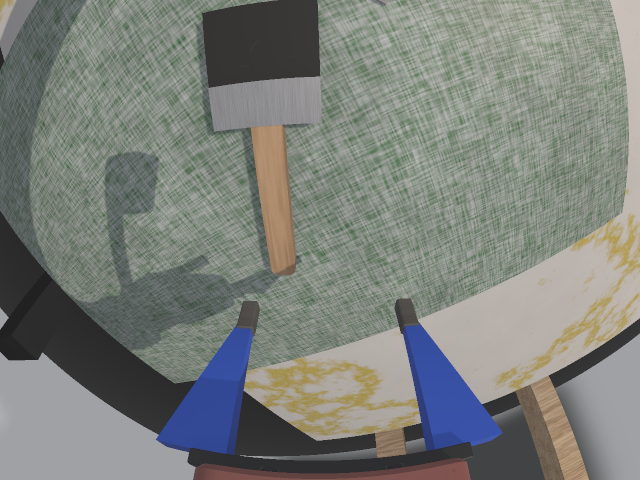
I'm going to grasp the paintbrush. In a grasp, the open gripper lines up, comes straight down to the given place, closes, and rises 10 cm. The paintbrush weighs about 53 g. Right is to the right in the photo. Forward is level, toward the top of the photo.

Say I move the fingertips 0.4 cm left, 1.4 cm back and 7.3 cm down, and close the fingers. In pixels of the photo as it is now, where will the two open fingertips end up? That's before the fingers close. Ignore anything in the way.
(273, 242) and (365, 241)

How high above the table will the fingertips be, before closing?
0.7 cm

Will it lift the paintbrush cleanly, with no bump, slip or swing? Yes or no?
No
